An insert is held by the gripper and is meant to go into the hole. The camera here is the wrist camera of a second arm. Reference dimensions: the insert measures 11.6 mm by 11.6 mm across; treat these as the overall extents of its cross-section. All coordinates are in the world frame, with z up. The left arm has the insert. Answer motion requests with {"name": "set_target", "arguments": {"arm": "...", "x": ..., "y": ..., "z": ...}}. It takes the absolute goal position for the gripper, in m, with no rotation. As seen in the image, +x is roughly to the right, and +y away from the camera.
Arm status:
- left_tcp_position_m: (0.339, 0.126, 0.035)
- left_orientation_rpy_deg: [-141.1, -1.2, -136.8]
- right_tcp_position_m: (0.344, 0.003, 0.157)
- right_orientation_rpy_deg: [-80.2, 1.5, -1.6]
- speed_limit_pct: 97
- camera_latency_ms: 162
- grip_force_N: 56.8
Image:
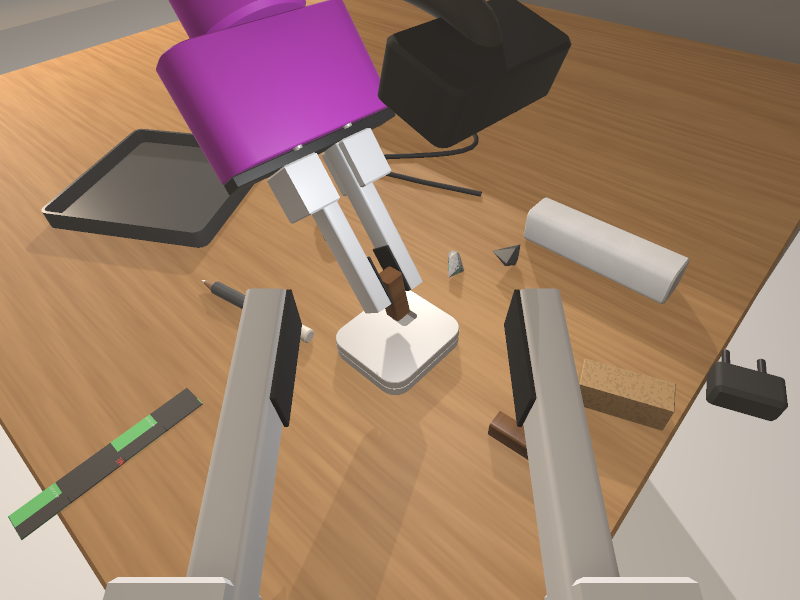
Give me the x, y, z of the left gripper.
(0.339, 0.126, 0.035)
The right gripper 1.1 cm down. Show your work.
Now at (0.344, 0.003, 0.157)
Move by (0.000, 0.000, -0.011)
x: 0.344 + 0.000 = 0.344
y: 0.003 + 0.000 = 0.003
z: 0.157 - 0.011 = 0.146
=> {"name": "set_target", "arguments": {"arm": "right", "x": 0.344, "y": 0.003, "z": 0.146}}
